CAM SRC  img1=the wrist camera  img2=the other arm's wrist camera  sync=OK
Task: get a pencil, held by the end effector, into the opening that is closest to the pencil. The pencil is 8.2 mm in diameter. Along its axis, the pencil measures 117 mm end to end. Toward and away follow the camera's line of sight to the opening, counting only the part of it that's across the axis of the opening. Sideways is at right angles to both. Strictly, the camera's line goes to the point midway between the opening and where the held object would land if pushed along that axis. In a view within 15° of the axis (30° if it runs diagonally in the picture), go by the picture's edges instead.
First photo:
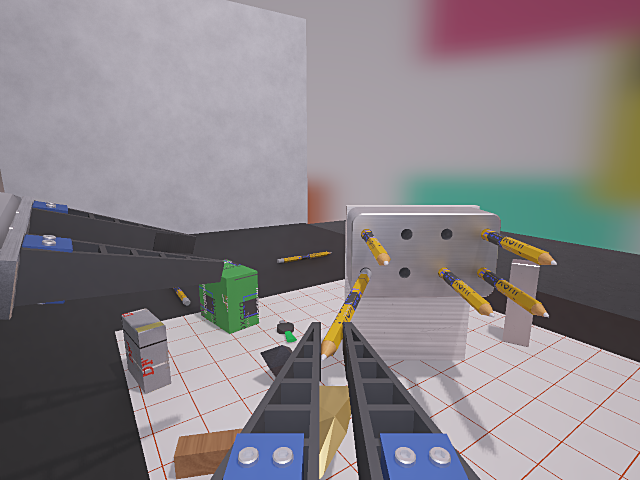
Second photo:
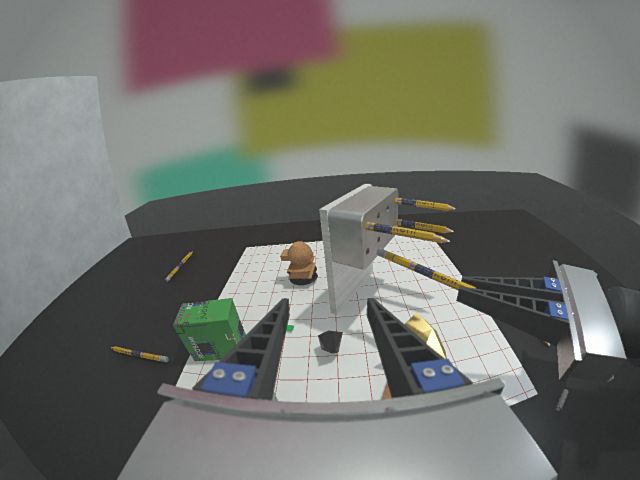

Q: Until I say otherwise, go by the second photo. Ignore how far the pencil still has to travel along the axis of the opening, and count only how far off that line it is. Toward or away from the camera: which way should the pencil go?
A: Away from the camera

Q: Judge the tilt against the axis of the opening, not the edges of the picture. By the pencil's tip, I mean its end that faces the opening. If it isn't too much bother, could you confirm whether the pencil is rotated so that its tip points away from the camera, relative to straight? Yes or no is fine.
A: Yes

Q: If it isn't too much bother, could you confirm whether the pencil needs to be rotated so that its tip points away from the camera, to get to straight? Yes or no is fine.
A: No

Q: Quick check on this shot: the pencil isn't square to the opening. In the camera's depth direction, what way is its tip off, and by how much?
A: Away from the camera, 14°

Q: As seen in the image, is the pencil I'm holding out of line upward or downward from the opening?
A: upward

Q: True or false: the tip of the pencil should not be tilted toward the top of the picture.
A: True

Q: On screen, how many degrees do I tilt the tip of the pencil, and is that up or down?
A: 9°, down

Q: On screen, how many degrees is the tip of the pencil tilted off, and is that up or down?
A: 9°, up
